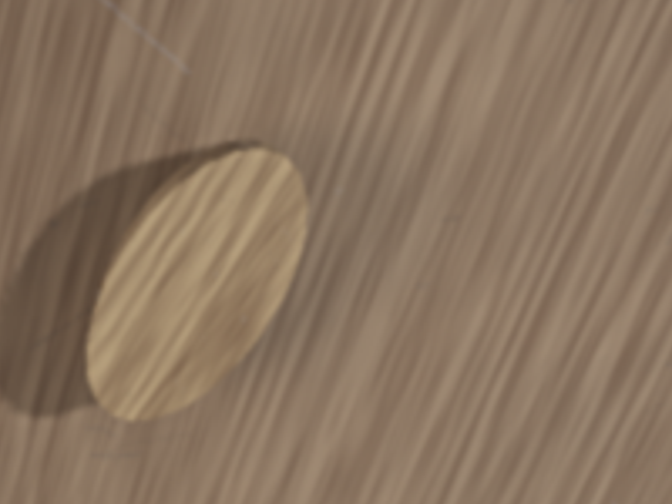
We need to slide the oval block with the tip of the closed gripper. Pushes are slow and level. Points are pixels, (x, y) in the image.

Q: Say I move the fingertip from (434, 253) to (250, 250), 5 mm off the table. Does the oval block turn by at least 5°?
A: Yes.
